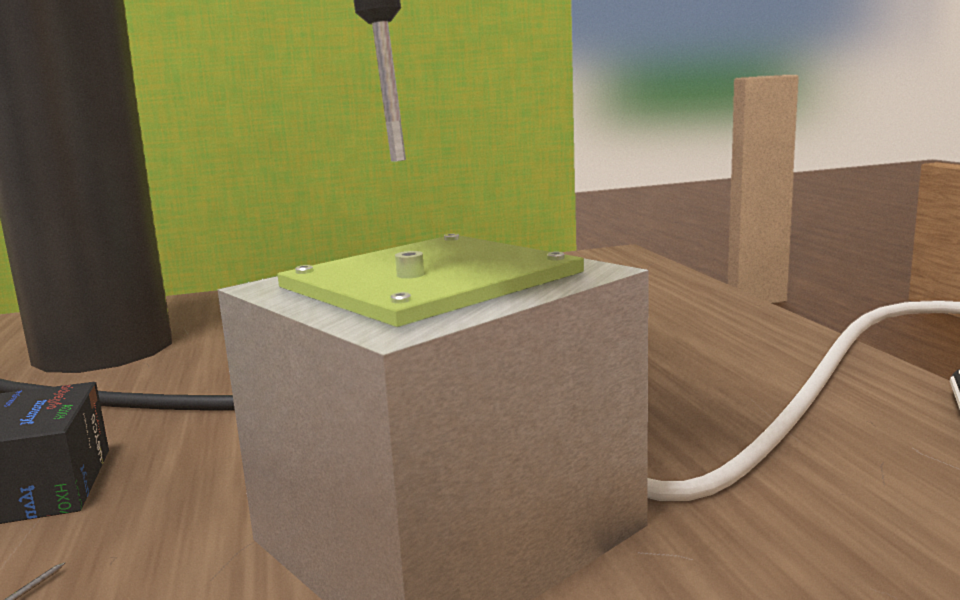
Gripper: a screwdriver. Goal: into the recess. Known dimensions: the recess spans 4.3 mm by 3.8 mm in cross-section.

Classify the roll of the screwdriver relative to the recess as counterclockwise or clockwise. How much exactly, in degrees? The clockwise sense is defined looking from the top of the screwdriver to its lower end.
Hard to tell from this view: somewhere between 39° clockwise and 9° clockwise. A closer look or another angle would help.
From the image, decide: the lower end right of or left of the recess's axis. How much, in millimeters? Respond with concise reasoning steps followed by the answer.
Lower end at (398, 161), recess at (408, 254)
Gap along the axis ≈ 24.5 mm
Pushed straight in, it lands at (406, 254)
Its miss has a component of 2.9 px left
Scale that way ≈ 3.81 px/mm
Offset = 2.9 / 3.81 = 0.8 mm
So: 0.8 mm left
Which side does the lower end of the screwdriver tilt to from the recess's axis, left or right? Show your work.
Lower end at (398, 161)
30 mm back along its center line: (382, 38)
If it were straight, that would be at (389, 37)
The difference has a component of 7.1 px left
At about 4.1 px/mm, that's 7.1 / 4.1 = 1.7 mm
Its top leans asin(1.7 / 30) = 3° that way, so its lower end points right
So: Right
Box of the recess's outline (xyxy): [401, 252, 416, 255]
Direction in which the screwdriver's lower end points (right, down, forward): [0.11, 0.97, 0.23]
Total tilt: 4°
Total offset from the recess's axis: 1.1 mm
